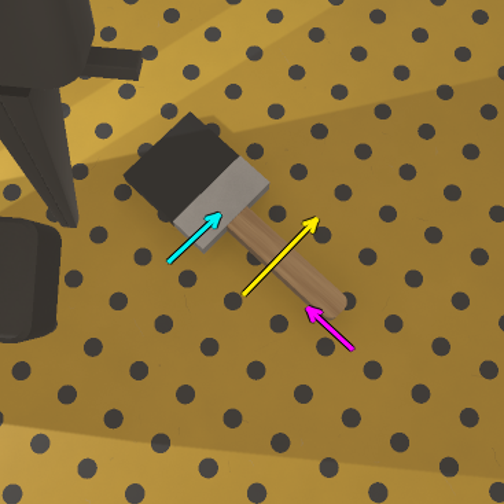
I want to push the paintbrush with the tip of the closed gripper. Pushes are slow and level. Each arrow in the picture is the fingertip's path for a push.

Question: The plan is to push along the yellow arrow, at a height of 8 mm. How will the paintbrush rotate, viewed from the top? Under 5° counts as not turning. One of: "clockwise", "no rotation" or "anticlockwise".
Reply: anticlockwise
